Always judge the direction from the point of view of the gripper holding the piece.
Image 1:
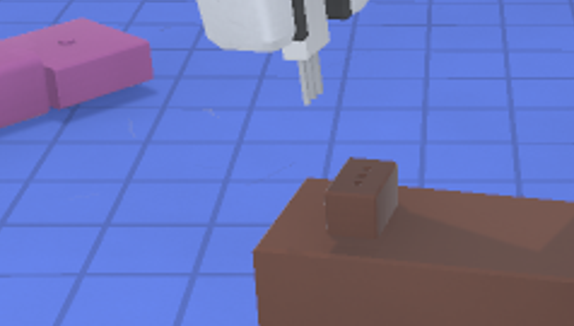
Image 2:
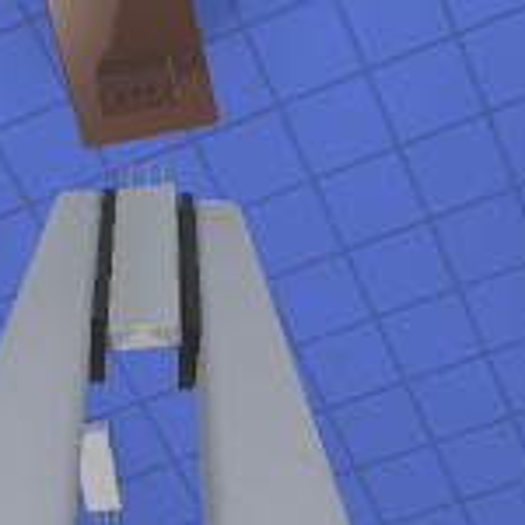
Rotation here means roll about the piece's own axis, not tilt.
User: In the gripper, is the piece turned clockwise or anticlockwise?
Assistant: Anticlockwise
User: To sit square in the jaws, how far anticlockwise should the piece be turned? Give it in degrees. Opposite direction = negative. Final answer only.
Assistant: -13
